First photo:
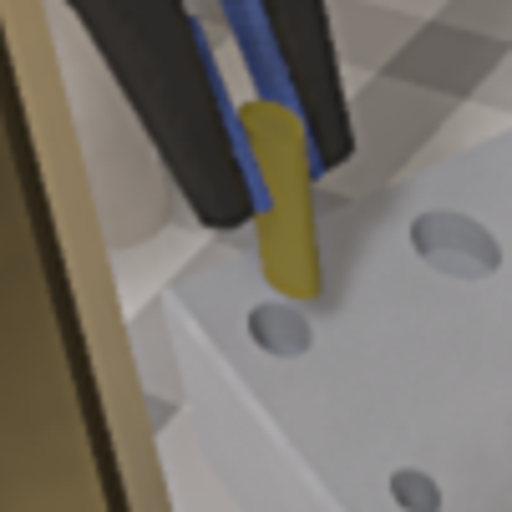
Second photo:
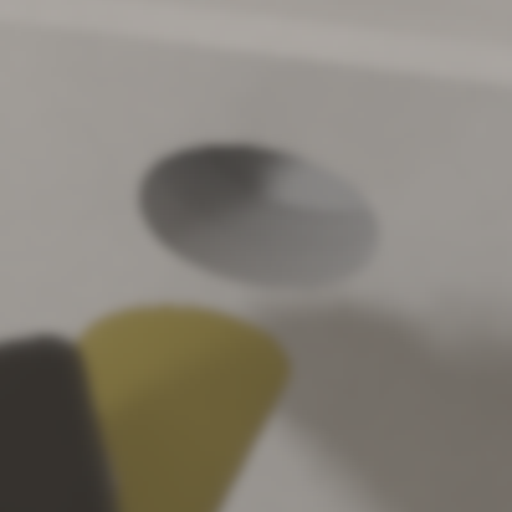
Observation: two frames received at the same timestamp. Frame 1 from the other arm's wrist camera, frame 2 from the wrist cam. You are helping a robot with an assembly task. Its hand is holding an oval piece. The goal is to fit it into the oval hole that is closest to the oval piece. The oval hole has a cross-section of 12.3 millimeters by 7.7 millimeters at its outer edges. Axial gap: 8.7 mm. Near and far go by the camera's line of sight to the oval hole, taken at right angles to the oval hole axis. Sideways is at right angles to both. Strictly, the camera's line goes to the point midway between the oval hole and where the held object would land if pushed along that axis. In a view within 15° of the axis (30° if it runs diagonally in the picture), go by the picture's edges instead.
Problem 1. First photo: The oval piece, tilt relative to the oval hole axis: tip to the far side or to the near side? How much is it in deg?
1° to the near side
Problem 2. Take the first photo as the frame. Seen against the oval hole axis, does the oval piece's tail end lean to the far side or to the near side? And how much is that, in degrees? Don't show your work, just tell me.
1° to the far side
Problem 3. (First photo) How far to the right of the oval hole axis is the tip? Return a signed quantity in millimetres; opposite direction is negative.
2.9
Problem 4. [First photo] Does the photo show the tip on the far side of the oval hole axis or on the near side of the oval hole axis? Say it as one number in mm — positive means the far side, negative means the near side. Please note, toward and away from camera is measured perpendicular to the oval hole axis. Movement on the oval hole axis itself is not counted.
0.2
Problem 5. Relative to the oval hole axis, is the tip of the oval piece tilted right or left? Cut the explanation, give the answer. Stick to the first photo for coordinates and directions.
Left
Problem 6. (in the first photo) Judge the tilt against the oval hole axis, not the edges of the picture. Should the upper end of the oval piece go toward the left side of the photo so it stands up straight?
Yes
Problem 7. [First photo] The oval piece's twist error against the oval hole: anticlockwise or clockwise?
The twist error is anticlockwise.
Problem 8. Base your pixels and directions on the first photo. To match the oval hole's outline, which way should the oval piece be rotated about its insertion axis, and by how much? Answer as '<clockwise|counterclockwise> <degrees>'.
clockwise 10
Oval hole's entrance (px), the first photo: [280, 329]
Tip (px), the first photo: [292, 278]
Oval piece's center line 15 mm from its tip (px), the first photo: [280, 191]
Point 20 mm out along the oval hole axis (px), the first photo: [258, 220]
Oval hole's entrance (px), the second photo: [257, 216]
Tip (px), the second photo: [180, 362]
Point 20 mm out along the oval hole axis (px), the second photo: [105, 452]
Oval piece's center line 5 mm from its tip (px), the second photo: [142, 426]
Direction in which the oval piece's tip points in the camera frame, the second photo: [0.31, -0.36, 0.88]
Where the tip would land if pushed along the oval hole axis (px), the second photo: [242, 264]
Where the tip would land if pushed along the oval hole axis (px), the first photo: [300, 324]
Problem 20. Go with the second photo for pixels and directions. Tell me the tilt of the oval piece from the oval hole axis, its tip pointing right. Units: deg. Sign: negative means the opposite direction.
-1
